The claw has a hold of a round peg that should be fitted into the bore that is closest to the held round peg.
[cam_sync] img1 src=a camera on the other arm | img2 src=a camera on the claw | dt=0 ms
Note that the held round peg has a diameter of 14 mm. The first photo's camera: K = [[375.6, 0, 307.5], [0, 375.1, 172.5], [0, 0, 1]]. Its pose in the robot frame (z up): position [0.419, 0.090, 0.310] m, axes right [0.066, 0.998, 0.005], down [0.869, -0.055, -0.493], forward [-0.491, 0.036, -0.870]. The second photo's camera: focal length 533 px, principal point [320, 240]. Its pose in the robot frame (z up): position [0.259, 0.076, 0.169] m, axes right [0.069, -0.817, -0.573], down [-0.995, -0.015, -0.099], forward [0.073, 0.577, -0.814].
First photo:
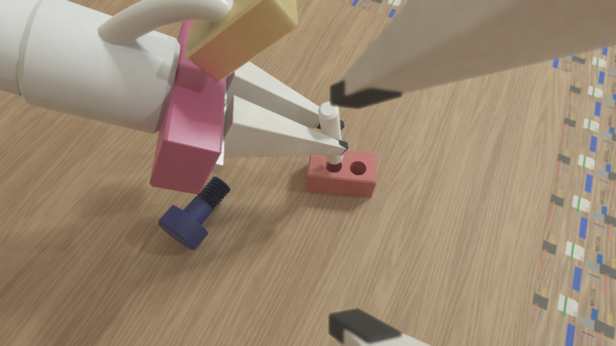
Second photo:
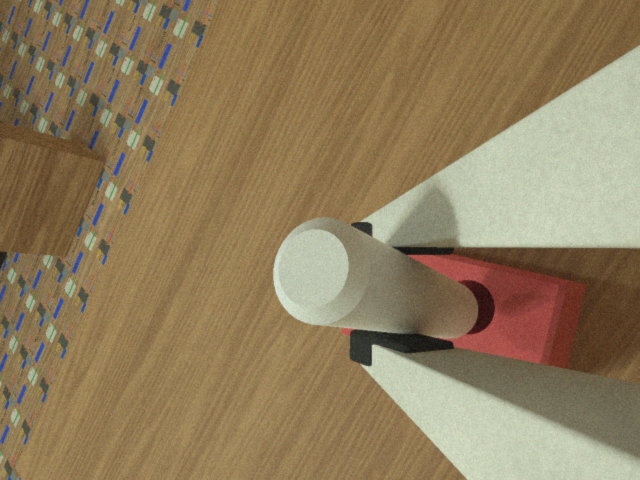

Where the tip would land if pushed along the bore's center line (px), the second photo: [466, 309]
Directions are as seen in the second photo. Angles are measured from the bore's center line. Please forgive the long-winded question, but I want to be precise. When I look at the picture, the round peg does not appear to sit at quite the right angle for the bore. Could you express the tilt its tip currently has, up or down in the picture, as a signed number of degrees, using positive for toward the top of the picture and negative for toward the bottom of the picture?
-4°
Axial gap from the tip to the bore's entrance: 11 mm
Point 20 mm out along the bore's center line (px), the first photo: [335, 153]
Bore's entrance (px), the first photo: [333, 165]
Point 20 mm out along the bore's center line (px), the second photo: [437, 307]
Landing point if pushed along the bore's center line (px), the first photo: [333, 164]
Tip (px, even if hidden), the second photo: [450, 310]
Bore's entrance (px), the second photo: [467, 306]
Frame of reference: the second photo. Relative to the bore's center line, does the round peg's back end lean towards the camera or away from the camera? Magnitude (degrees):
8 degrees towards
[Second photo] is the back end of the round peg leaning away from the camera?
no
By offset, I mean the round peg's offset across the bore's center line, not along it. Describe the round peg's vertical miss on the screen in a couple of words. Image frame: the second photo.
Too far down
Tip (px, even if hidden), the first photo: [334, 157]
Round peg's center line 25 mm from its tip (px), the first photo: [332, 144]
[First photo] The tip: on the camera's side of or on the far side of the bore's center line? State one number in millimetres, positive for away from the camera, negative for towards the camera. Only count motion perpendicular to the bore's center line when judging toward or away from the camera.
1
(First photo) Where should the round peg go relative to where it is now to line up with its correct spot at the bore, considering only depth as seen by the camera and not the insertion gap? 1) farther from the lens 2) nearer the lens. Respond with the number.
2
